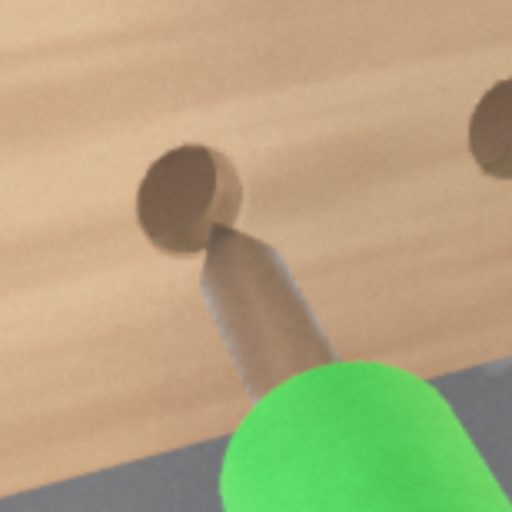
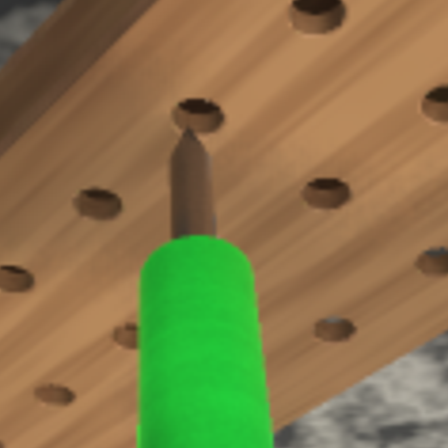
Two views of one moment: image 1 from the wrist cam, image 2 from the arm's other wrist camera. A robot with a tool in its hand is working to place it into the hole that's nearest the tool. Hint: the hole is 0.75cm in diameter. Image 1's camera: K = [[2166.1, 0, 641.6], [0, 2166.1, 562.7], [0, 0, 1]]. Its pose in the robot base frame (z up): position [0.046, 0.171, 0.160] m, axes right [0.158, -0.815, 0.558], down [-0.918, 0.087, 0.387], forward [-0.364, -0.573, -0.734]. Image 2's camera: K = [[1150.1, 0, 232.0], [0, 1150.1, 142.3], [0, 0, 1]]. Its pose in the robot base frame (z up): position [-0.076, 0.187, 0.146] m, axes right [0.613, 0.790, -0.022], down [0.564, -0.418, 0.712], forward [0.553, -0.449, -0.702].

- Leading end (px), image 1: (217,227)
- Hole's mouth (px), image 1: (193,200)
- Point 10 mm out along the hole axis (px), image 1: (257,242)
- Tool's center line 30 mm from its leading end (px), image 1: (327,438)
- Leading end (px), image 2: (188,129)
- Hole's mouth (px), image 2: (197,118)
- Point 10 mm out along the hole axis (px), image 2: (194,169)
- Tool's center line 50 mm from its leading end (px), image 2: (201,378)
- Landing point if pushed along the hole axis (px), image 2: (189,116)
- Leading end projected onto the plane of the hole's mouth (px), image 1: (201,217)
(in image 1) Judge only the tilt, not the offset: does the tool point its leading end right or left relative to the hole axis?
Right
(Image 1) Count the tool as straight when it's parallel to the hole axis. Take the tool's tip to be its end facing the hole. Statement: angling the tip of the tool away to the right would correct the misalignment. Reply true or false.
false
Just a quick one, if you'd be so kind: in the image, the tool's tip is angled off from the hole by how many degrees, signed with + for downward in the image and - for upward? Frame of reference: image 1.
-5°
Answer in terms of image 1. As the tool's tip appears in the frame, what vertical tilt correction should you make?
Tip tilted down
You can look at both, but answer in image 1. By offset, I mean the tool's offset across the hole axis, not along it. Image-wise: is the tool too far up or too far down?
Too far down
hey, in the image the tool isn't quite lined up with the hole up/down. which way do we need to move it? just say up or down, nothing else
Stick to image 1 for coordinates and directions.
up
